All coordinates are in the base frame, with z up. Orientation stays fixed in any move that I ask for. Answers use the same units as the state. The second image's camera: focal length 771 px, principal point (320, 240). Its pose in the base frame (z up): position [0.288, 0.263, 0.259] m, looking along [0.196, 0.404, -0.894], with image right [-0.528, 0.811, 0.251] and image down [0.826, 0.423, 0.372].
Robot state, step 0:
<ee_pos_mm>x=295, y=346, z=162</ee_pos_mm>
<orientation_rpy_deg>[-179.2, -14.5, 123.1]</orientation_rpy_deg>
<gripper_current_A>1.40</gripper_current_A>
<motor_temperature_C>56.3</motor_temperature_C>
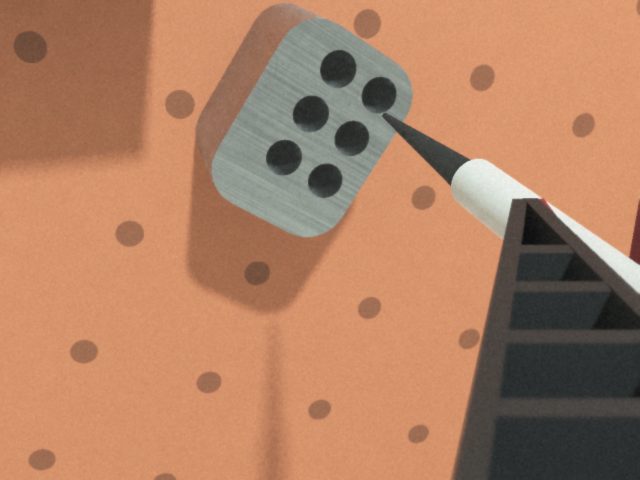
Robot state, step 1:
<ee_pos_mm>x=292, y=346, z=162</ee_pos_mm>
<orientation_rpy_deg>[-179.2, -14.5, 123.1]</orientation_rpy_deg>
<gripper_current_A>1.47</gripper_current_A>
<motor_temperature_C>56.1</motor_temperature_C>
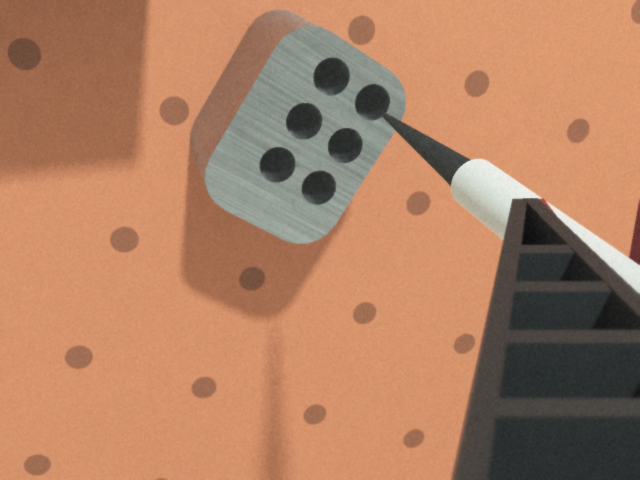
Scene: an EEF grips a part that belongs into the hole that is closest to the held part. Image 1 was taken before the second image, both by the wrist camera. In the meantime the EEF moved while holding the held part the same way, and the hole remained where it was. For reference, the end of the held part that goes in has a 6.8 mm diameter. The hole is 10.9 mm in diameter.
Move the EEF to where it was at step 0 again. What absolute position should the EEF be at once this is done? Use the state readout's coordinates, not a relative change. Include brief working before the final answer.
Now at x=292, y=346, z=162
Move by x=3, y=0, z=0
x: 292 + 3 = 295
y: 346 + 0 = 346
z: 162 + 0 = 162
=> x=295, y=346, z=162
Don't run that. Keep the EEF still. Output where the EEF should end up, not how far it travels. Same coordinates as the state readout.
x=292, y=346, z=162
